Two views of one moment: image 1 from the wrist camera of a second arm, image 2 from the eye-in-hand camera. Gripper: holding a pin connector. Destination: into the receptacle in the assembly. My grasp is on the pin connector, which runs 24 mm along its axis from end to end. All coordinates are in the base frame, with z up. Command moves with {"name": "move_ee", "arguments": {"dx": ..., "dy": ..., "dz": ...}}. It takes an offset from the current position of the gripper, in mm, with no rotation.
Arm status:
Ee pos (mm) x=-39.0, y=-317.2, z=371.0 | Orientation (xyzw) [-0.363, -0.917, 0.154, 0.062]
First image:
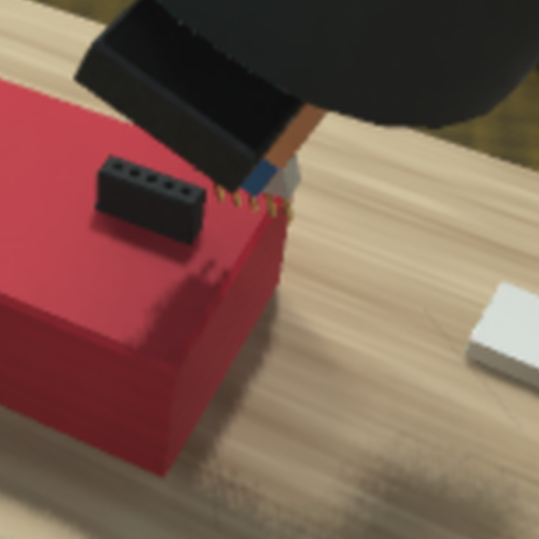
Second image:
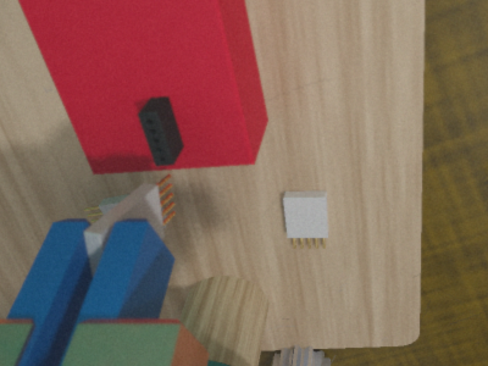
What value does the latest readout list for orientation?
[-0.363, -0.917, 0.154, 0.062]
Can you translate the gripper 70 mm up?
{"name": "move_ee", "arguments": {"dx": 0.0, "dy": 0.0, "dz": 70.0}}
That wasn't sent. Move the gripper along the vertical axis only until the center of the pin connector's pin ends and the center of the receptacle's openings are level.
{"name": "move_ee", "arguments": {"dx": 0.0, "dy": 0.0, "dz": -1.1}}
